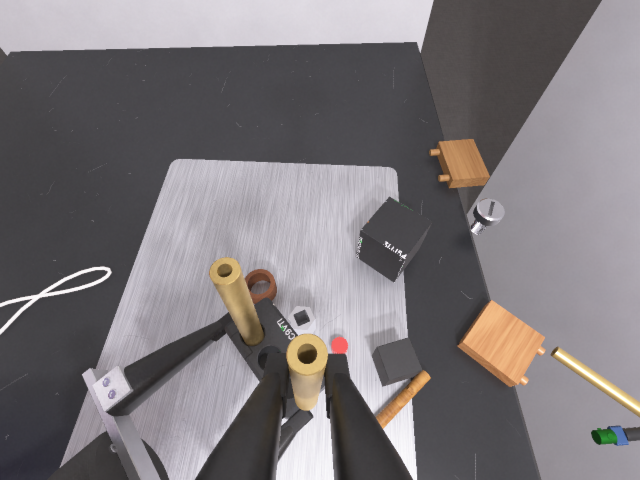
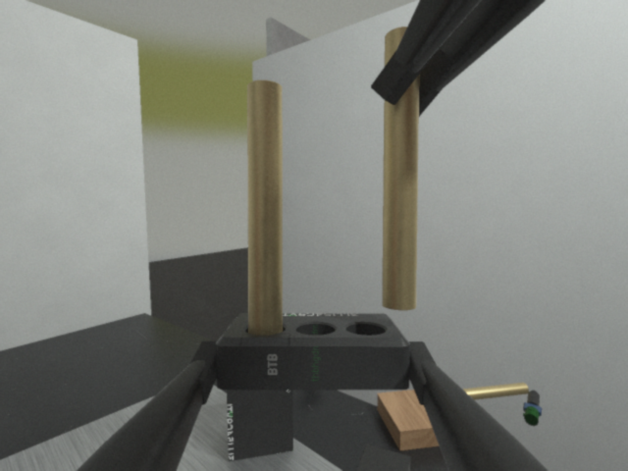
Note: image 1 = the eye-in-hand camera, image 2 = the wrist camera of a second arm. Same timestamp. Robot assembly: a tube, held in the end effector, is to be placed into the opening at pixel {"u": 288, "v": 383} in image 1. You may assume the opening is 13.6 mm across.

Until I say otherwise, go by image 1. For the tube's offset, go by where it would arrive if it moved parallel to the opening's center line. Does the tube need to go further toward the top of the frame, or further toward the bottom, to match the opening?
Further toward the top
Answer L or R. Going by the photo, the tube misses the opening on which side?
R
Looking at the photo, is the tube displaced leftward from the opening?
No
